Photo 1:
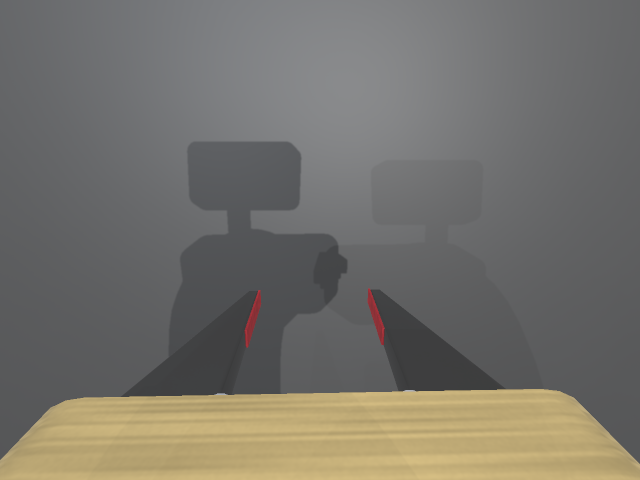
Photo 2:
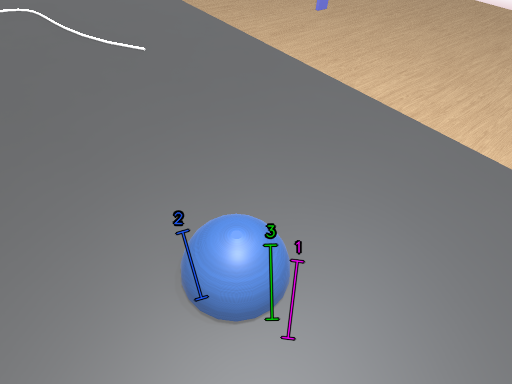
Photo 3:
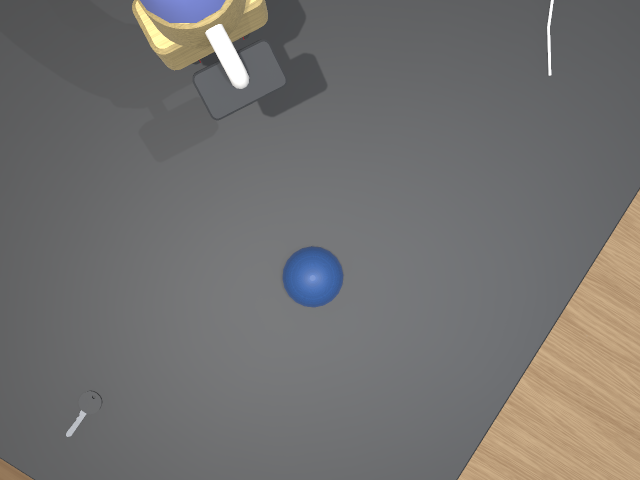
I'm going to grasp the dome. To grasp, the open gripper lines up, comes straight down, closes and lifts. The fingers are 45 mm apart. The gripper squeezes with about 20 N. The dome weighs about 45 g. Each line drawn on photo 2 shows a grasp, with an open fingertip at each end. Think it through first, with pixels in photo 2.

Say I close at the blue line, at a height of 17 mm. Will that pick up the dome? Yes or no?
Open fingertips: (182, 231) and (201, 298)
Way in: clear.
The fingers overlap it by 7 mm from their tips.
They meet a corner or a slope.
That's too steep for friction to hold.
Answer: No
